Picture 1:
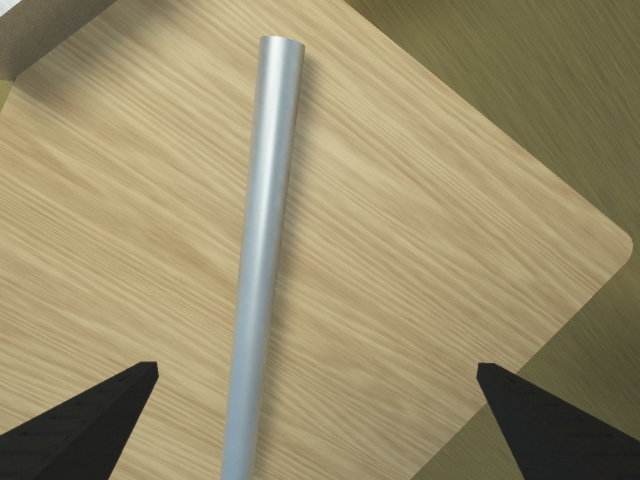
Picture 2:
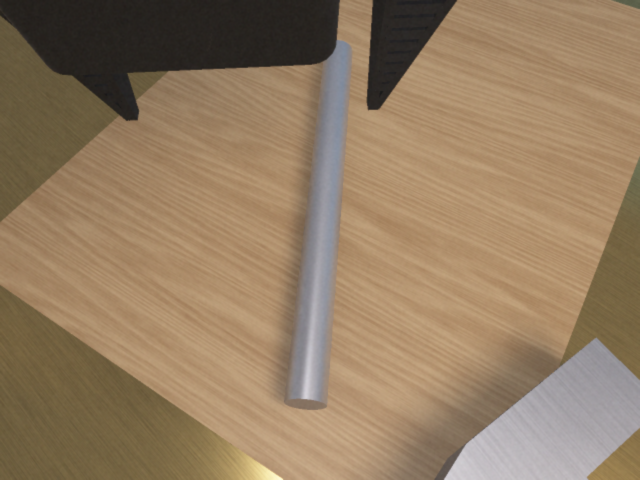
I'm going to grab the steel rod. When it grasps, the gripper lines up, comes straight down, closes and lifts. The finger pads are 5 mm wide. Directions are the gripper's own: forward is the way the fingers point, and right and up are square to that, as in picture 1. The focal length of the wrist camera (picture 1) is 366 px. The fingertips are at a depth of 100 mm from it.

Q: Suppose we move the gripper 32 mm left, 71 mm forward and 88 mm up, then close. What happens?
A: It swings in the fingers, since they grip too far from its center of mass.

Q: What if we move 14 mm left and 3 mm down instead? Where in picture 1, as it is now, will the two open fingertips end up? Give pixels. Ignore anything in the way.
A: (107, 377) and (425, 379)

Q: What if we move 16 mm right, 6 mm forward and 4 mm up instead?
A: (220, 344) and (524, 345)

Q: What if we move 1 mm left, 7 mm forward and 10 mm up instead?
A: (160, 323) and (467, 324)

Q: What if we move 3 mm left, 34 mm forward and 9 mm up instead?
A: (185, 288) and (431, 289)

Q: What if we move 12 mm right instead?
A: (203, 369) and (522, 370)

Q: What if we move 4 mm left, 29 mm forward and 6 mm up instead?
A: (179, 300) and (432, 301)

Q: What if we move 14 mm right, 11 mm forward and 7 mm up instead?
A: (216, 327) and (511, 328)

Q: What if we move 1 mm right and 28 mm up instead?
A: (148, 272) and (494, 274)
